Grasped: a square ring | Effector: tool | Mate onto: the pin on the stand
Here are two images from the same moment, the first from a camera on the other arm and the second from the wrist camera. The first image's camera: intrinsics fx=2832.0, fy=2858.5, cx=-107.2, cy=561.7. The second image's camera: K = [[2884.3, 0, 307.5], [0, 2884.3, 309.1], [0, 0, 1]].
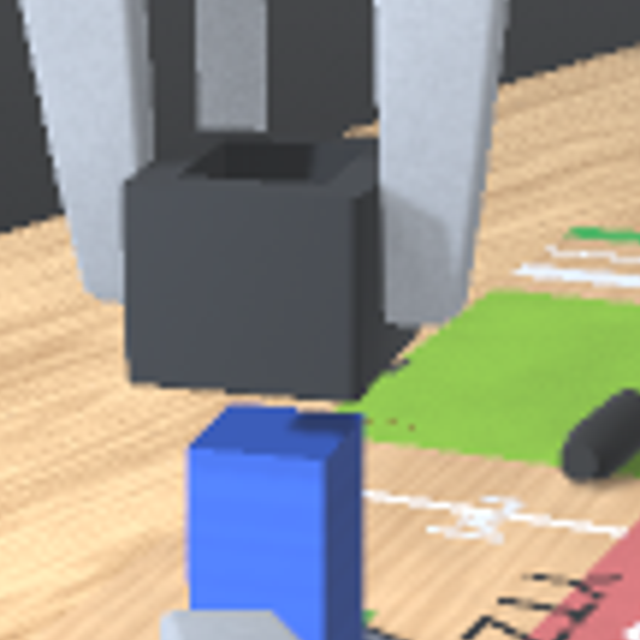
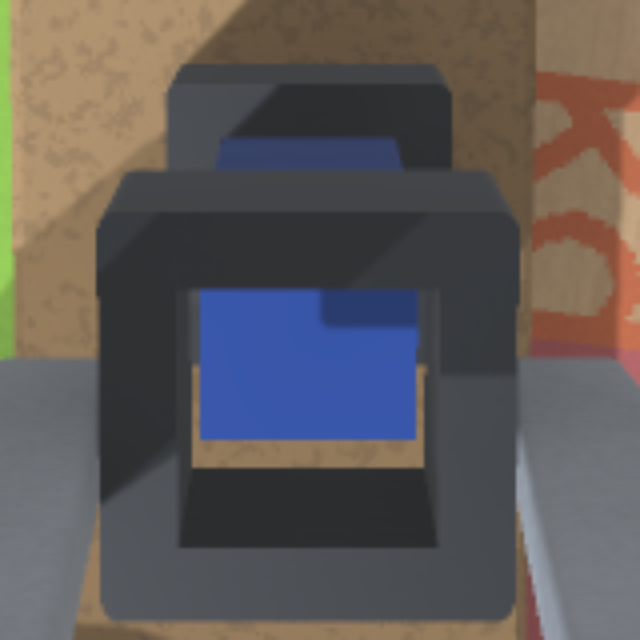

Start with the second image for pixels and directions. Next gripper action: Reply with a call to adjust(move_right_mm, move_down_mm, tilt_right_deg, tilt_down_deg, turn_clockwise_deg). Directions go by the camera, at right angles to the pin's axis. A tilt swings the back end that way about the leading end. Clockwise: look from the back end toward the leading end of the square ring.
adjust(0.0, 0.0, 0, 0, 0)

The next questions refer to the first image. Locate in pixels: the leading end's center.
(275, 358)

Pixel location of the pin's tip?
(276, 430)

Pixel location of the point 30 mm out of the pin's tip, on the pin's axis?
(274, 108)

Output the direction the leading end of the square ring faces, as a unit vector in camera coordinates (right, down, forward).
[0.06, 0.93, 0.37]

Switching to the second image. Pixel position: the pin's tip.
(308, 333)

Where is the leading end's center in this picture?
(308, 354)

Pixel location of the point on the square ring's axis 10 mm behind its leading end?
(308, 388)

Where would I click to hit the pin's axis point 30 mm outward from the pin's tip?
(308, 439)

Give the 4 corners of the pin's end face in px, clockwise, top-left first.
(199, 225), (418, 226), (416, 439), (200, 439)

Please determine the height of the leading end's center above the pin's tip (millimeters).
7.0

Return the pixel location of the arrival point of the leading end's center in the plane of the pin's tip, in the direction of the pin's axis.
(308, 333)

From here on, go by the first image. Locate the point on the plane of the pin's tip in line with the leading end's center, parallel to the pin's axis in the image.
(276, 430)
